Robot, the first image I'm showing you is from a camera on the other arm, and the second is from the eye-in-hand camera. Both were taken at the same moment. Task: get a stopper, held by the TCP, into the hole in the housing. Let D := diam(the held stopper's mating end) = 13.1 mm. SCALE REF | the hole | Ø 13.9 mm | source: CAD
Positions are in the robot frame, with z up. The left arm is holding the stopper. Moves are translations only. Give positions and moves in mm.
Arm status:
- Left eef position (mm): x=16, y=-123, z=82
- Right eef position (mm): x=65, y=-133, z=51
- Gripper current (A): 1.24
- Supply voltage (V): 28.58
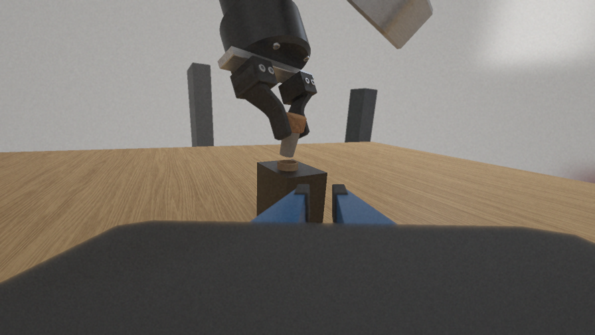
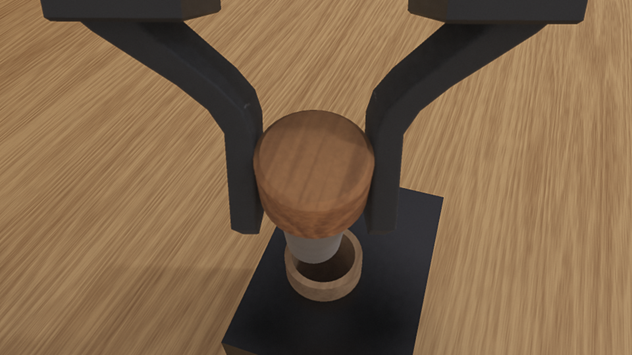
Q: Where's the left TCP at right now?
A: x=16, y=-123, z=82

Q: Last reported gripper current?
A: 1.24 A

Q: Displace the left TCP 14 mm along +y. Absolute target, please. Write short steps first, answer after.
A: Now at x=16, y=-123, z=82
Move by x=0, y=14, z=0
x: 16 + 0 = 16
y: -123 + 14 = -109
z: 82 + 0 = 82
So: x=16, y=-109, z=82
